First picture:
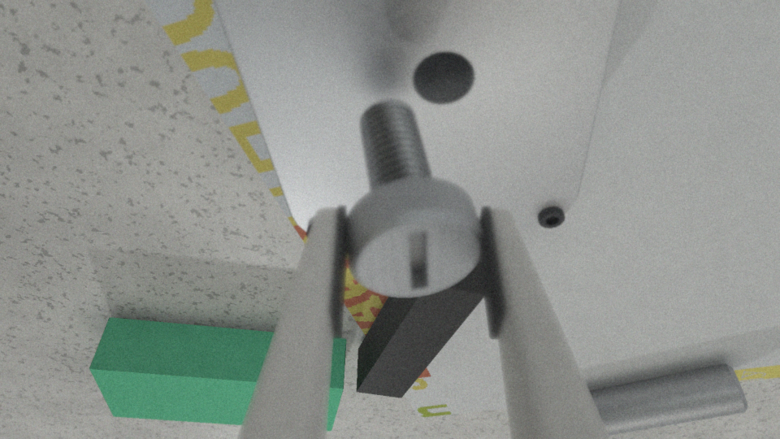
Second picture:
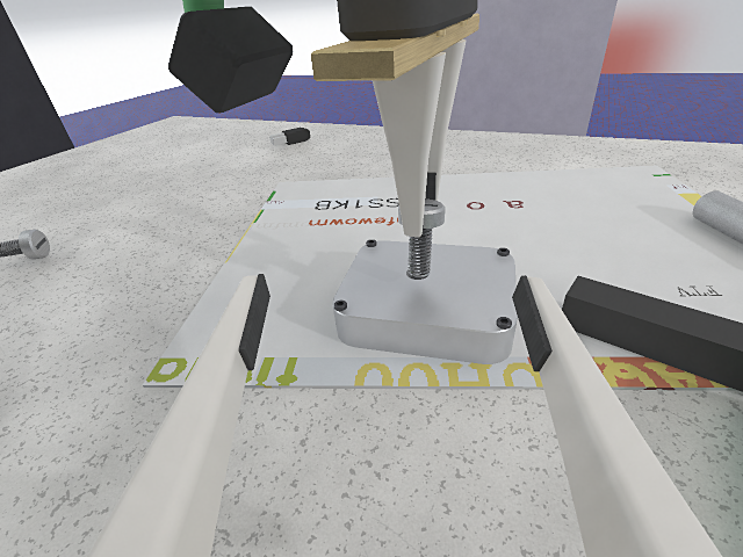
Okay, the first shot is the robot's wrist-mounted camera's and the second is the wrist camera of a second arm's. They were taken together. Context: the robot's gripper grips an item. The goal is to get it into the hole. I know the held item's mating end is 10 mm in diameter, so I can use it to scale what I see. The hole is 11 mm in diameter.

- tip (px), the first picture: (387, 121)
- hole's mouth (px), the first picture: (443, 79)
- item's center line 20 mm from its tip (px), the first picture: (406, 205)
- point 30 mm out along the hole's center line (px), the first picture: (457, 202)
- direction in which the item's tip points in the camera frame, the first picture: [-0.14, -0.74, 0.65]
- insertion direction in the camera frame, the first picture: [0.00, -0.75, 0.66]
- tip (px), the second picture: (419, 272)
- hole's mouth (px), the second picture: (417, 273)
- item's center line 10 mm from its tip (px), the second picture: (420, 251)
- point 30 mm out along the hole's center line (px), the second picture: (417, 215)
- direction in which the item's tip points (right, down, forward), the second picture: [0.02, 0.88, 0.47]
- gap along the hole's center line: 7.6 mm
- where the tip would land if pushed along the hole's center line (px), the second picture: (419, 286)
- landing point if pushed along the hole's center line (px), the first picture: (387, 94)

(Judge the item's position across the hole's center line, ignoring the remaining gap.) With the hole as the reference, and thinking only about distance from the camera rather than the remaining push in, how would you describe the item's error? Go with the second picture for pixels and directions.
Closer to the camera than the target

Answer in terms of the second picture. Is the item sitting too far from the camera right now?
No

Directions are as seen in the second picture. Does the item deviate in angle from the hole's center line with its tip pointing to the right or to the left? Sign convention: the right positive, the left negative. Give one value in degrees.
-2.3

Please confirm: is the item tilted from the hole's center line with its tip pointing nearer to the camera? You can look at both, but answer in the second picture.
yes

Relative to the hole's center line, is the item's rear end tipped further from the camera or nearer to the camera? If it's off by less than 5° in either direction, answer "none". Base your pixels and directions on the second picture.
further
